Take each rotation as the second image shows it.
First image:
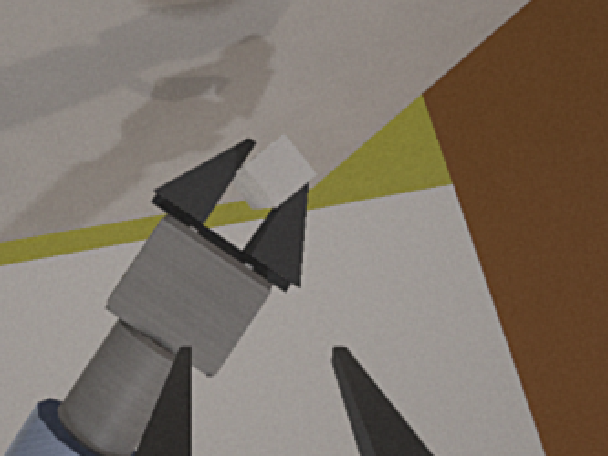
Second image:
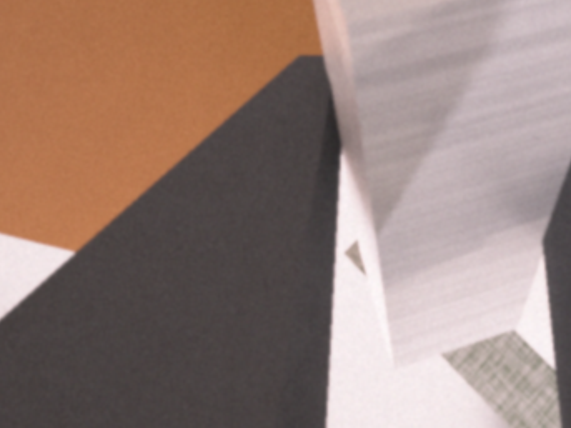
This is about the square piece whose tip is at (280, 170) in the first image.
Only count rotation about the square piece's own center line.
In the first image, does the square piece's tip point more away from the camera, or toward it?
toward

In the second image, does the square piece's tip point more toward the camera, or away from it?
away

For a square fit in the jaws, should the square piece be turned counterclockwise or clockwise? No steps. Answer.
clockwise
